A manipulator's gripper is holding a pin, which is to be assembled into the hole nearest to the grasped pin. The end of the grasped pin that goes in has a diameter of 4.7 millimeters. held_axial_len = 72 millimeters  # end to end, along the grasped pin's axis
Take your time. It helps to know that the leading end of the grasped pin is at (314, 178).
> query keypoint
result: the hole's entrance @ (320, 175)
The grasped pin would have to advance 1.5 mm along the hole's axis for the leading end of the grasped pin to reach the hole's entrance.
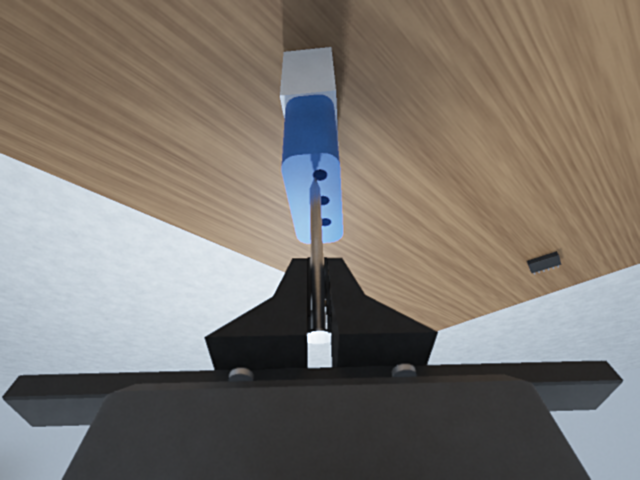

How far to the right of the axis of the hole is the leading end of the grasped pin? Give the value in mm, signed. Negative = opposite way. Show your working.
Tip at (314, 178), hole at (320, 175)
Gap along the axis ≈ 1.5 mm
Pushed straight in, it lands at (314, 175)
Its miss has a component of 5.4 px to the left
Scale that way ≈ 2.27 px/mm
Offset = 5.4 / 2.27 = 2.4 mm
Answer: -2.4
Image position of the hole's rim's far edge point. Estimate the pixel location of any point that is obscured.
(320, 180)
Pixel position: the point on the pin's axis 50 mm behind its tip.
(317, 276)
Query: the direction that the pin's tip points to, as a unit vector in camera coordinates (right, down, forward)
[-0.03, -0.81, 0.58]
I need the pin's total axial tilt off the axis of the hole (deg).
0 deg
